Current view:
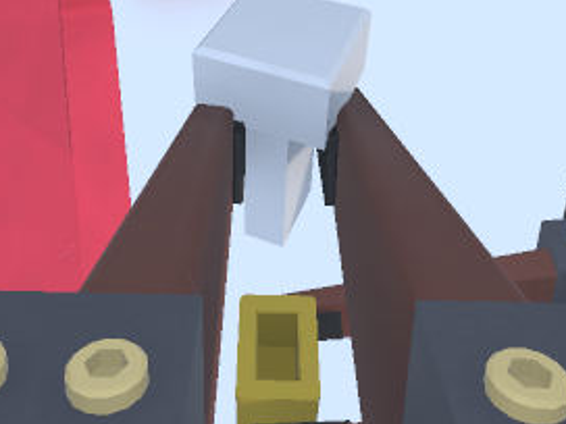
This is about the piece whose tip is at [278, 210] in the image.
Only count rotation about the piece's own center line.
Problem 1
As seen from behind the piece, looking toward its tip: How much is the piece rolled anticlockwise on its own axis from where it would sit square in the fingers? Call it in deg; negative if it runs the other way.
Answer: -21.7
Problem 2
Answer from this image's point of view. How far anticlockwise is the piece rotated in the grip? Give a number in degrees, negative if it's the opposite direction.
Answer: -21.7
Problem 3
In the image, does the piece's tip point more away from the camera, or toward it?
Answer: Away
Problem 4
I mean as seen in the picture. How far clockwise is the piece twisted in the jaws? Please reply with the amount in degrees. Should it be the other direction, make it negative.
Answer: +21.7
